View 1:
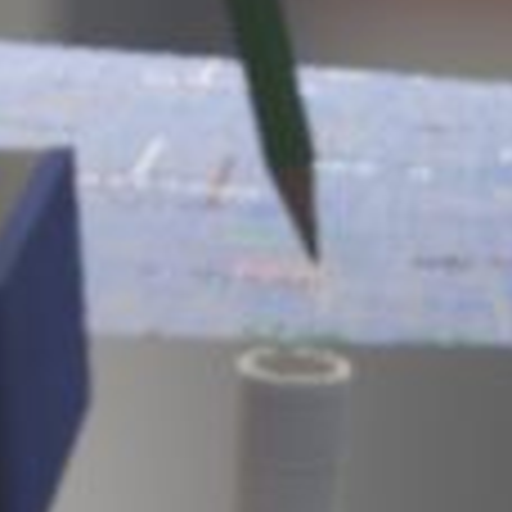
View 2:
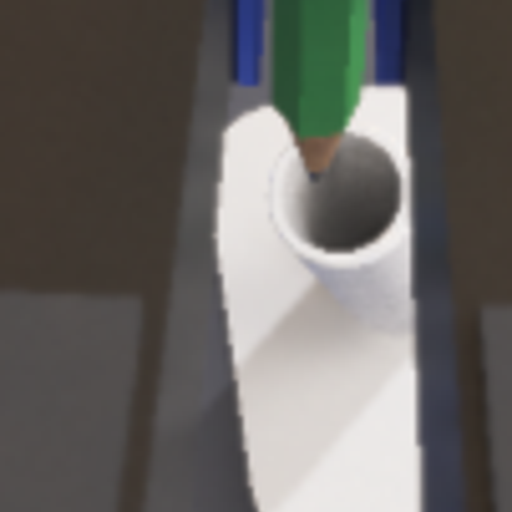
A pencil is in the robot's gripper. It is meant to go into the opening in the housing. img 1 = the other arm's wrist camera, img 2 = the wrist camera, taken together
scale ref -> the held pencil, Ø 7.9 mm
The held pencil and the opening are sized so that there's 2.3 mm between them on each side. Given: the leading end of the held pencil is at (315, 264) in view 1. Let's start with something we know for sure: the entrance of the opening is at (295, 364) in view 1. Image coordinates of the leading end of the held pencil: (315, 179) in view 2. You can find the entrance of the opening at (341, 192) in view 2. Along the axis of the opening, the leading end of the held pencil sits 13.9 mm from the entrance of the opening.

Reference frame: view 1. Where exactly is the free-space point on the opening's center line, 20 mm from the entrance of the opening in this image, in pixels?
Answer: (304, 217)
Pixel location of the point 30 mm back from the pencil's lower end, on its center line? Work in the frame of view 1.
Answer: (261, 39)
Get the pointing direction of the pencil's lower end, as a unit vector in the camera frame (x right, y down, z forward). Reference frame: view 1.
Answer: [0.23, 0.97, 0.11]
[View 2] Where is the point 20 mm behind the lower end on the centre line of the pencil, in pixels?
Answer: (318, 59)
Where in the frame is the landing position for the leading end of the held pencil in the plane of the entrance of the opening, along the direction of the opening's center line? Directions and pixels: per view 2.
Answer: (337, 210)
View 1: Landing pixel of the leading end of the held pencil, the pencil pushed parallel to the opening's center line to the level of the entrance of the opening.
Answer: (308, 366)
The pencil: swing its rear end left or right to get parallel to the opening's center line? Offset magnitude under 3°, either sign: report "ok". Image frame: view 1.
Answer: right
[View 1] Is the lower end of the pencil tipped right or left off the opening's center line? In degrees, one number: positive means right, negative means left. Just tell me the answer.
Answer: 17
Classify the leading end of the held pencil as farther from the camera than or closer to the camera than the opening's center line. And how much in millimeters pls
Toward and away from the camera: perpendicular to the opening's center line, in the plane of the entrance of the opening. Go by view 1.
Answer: 0 mm
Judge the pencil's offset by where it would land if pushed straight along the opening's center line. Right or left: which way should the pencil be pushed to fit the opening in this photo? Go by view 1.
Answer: It should be pushed to the left.
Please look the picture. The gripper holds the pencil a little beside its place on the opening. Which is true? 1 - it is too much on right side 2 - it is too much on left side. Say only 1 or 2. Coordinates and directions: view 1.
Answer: 1
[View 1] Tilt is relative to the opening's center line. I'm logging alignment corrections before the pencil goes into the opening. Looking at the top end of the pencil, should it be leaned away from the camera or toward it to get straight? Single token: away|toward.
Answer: toward
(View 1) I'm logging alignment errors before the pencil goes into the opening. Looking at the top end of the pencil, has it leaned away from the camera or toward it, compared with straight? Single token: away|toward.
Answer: away
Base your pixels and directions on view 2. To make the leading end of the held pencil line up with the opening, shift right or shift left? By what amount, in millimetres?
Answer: 0 mm
